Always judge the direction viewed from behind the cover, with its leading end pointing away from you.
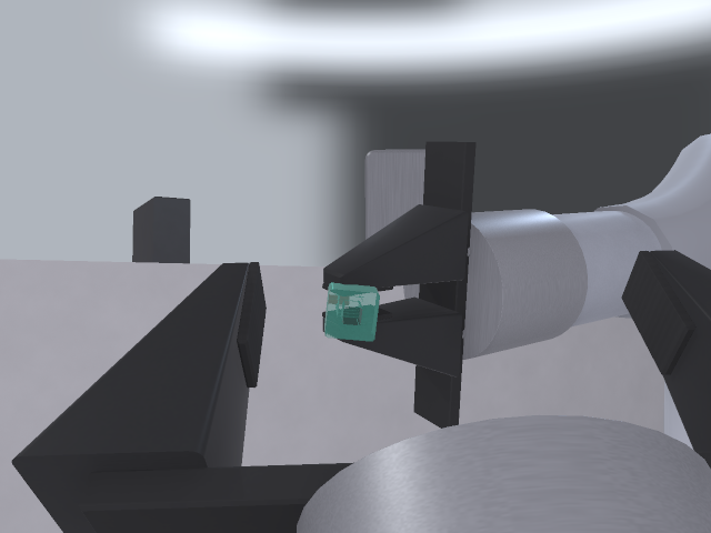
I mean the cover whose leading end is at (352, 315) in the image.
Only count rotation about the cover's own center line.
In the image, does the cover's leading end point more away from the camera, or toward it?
toward
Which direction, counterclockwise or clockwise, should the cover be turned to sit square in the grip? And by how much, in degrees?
clockwise, 5°
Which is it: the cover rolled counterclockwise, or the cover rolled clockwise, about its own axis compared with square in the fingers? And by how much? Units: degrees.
counterclockwise, 5°
